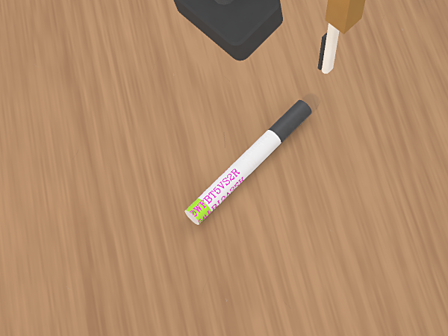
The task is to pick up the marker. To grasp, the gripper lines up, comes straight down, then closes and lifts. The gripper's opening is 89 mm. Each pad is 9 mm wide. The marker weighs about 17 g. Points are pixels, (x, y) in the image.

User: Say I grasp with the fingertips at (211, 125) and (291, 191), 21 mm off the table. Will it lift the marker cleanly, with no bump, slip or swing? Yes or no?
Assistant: No
